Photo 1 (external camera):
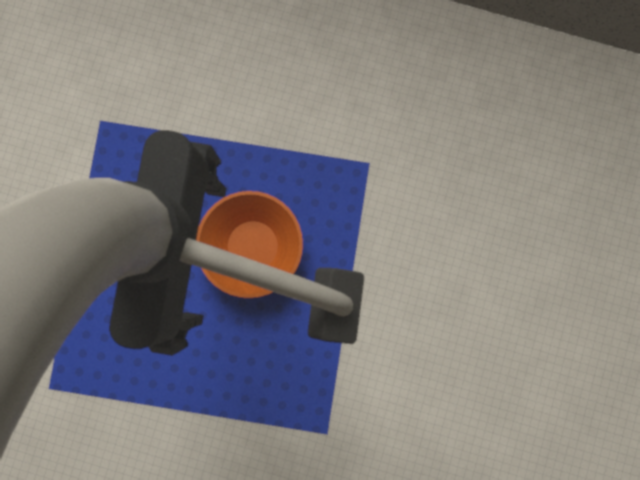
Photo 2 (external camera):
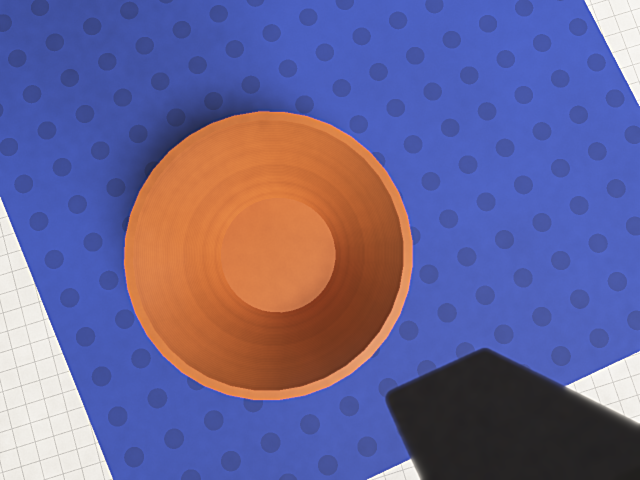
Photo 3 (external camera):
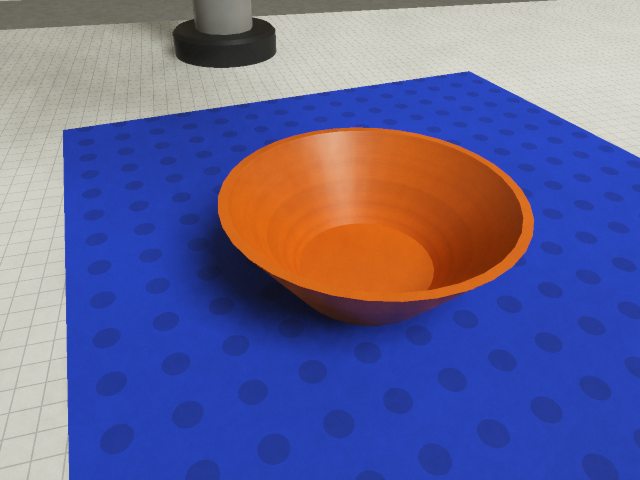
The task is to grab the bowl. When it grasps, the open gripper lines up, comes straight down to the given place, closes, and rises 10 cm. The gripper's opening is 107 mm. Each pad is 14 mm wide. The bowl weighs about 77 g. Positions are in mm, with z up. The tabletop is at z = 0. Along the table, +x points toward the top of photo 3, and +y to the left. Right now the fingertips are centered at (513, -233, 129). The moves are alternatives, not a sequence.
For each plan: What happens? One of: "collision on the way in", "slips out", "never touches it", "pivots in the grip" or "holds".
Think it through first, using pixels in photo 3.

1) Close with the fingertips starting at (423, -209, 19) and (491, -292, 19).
Open fingertips: (358, 359) and (550, 225)
Their height above the table: 19 mm
Way in: clear.
The fingers overlap it by 19 mm from their tips.
They meet a corner or a slope.
That's too steep for friction to hold.
Answer: slips out

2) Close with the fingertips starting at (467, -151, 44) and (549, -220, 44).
Open fingertips: (180, 201) and (368, 107)
Their height above the table: 44 mm
Way in: clear.
Between the pads: nothing. They close 6 mm short of it.
Answer: never touches it
